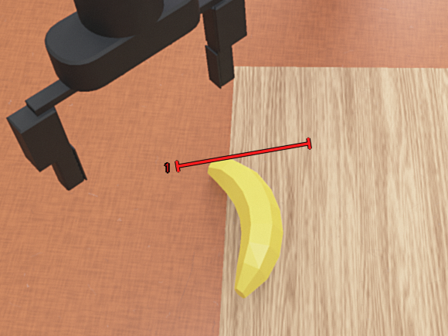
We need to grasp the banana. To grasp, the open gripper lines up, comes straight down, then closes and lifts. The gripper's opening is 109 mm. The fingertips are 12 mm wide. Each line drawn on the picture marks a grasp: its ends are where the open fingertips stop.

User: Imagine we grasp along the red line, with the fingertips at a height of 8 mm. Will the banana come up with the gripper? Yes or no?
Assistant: No
